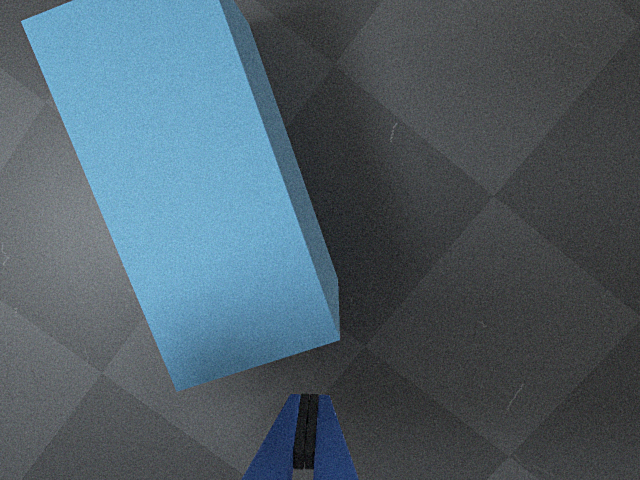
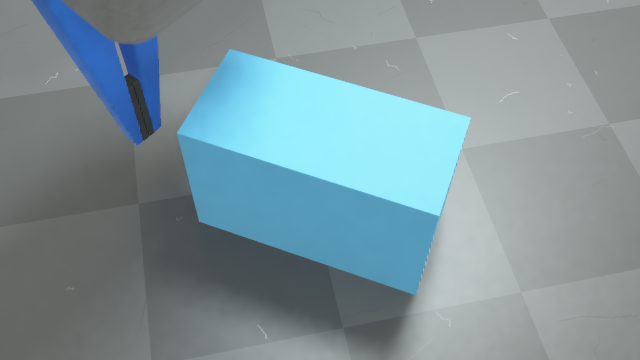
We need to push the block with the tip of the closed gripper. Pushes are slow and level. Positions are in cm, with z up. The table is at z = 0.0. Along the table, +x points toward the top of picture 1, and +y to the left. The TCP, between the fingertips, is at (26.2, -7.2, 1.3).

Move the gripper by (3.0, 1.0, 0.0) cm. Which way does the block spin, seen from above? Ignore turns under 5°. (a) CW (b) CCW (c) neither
c

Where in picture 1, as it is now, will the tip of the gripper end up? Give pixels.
(265, 283)
